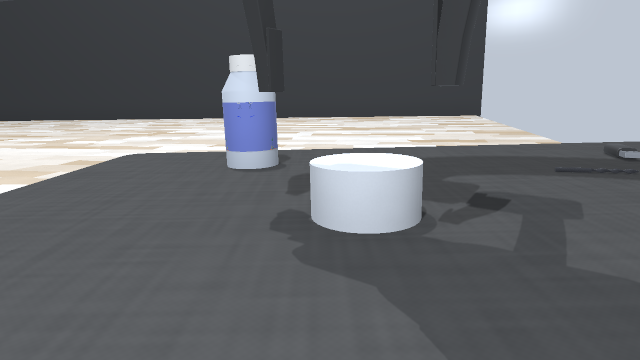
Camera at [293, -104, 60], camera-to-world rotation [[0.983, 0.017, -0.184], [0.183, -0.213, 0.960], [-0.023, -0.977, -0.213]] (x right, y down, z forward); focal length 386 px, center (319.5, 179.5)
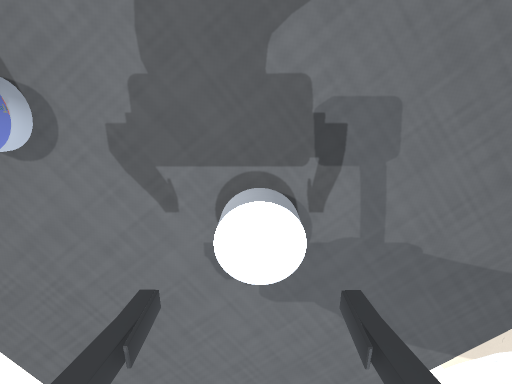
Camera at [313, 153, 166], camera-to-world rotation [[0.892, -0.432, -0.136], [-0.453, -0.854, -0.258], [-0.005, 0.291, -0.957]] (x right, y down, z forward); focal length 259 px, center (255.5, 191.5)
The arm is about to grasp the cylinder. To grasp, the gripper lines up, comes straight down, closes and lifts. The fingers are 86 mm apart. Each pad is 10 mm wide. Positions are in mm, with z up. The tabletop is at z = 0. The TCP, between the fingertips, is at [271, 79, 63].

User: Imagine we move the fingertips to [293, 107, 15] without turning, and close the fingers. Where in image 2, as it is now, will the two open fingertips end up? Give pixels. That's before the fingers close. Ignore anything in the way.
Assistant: [192, 198] and [332, 198]

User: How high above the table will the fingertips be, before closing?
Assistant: 15 mm

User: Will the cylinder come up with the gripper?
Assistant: No

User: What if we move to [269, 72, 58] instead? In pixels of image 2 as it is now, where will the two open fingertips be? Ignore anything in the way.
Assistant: [167, 304] and [338, 305]

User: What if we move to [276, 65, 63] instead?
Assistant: [183, 316] and [359, 316]
